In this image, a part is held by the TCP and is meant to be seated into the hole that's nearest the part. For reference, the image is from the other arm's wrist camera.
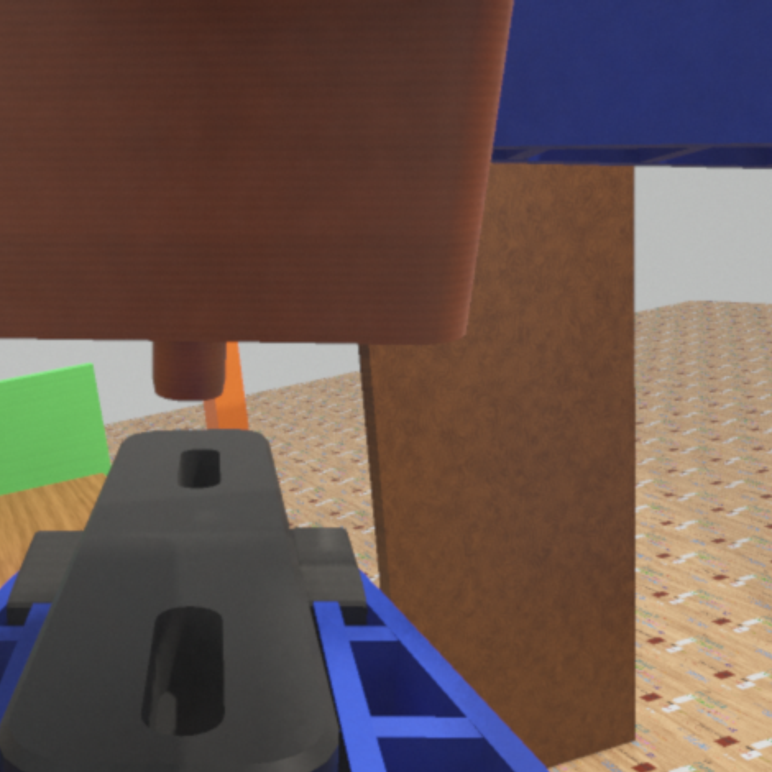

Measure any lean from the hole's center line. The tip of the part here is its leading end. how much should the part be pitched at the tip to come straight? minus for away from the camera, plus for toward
+6.8°
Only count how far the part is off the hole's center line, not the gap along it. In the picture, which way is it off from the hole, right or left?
right
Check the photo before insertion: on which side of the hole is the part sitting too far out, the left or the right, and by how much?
The right, 1.2 mm
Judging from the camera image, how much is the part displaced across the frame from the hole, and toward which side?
1.2 mm toward the right
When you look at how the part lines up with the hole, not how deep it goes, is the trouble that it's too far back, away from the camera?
Yes
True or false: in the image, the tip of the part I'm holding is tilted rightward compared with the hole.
False
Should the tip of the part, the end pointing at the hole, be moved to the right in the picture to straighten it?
Yes
